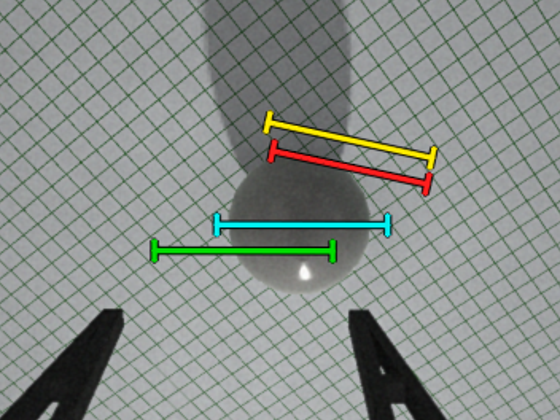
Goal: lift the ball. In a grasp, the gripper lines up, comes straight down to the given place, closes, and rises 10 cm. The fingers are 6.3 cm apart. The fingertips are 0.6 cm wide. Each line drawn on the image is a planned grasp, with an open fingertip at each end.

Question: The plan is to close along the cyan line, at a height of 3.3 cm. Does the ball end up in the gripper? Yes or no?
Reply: Yes
